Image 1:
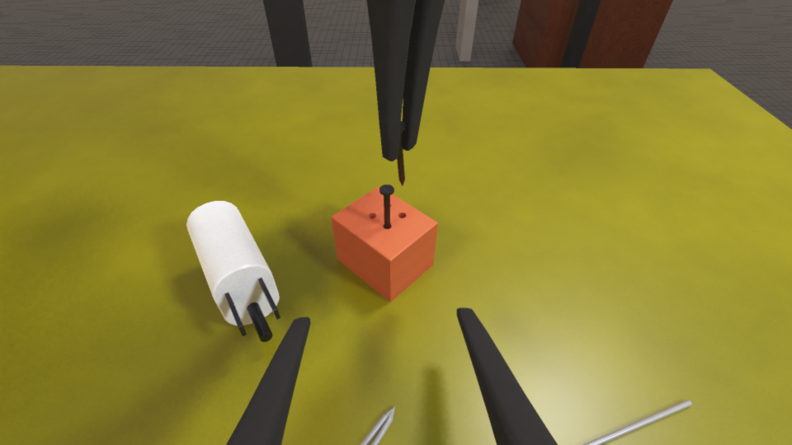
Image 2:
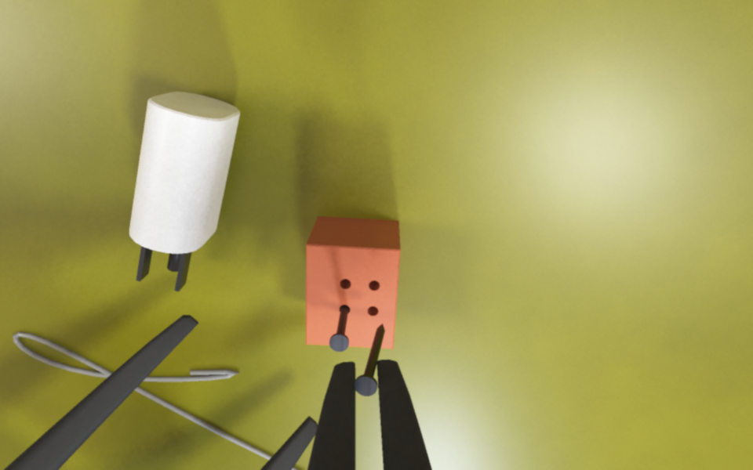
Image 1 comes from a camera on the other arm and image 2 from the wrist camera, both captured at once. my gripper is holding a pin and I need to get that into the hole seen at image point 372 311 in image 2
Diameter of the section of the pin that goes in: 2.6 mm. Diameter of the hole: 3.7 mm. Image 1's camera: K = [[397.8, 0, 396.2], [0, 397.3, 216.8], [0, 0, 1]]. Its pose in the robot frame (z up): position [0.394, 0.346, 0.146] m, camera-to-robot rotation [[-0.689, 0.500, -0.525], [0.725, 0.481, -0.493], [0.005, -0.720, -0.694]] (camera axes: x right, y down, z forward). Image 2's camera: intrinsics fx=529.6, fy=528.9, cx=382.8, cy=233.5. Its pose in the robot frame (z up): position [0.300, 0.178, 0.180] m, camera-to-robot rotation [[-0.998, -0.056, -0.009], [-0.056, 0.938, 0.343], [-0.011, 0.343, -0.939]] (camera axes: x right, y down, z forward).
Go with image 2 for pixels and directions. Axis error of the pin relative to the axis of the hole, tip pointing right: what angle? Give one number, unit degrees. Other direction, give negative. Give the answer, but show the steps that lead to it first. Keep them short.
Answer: Tip at (382, 324)
30 mm back along its center line: (366, 384)
If it were straight, that would be at (380, 384)
The difference has a component of 14.7 px left
At about 4.03 px/mm, that's 14.7 / 4.03 = 3.6 mm
Its rear end leans asin(3.6 / 30) = 7° that way, so its tip points right
Answer: 7
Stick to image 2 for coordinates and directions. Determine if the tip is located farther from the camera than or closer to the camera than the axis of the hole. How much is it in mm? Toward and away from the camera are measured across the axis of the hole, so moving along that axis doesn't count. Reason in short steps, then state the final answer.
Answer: Image 2: tip at (382, 324), hole at (372, 311)
Image 1: tip at (402, 185), hole at (402, 215)
Let g be the gap along the axis, d the offset away from image 2's camera, and s the offset to the right in image 2
s ≈ 3.2 mm
In image 2 it looks 3.7 mm out along the axis: 0.48 g + 0.88 d - 0.02 s = 3.7
In image 1 it looks 12.5 mm out along the axis: 0.72 g - 0.46 d + 0.52 s = 12.5
Solving: g = 13.2 mm, d = -2.9 mm
Answer: closer, 2.9 mm
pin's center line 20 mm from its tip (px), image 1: (399, 148)
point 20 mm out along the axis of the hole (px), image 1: (402, 179)
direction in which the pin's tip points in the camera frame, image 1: [0.07, 0.65, 0.76]
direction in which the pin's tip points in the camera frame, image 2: [0.13, -0.34, 0.93]
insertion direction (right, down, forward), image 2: [0.01, -0.34, 0.94]
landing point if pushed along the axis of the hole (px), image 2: (382, 303)
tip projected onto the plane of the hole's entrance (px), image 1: (402, 208)
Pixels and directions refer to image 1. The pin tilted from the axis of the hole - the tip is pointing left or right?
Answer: right
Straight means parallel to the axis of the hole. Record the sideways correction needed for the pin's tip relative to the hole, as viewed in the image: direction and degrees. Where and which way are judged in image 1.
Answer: Left, 4°
